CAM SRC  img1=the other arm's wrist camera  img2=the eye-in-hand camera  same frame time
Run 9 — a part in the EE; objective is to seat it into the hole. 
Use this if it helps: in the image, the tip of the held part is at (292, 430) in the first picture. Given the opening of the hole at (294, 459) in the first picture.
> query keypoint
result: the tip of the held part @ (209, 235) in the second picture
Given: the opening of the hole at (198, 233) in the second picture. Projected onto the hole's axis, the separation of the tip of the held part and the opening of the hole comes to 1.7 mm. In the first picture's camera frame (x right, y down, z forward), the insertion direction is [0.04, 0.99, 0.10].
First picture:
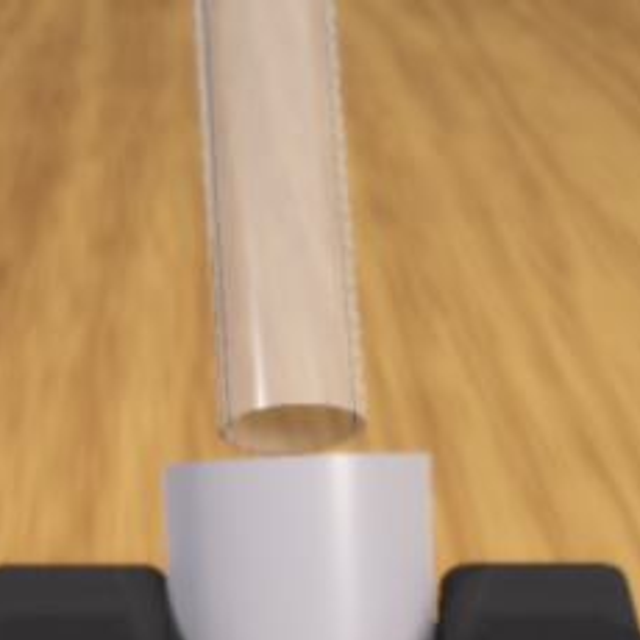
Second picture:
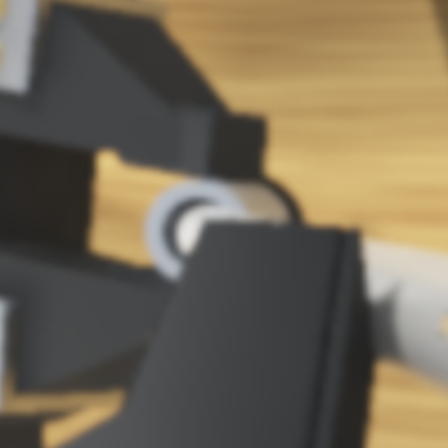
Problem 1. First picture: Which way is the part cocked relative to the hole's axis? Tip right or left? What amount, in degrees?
1° right
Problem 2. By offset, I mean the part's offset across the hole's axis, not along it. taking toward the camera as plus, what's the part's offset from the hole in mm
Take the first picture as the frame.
-1.9 mm
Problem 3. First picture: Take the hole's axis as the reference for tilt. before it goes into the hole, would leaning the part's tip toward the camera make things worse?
yes
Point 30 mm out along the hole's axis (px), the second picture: (141, 240)
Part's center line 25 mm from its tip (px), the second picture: (231, 244)
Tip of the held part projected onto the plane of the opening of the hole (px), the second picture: (212, 235)
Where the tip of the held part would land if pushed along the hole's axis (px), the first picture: (293, 460)
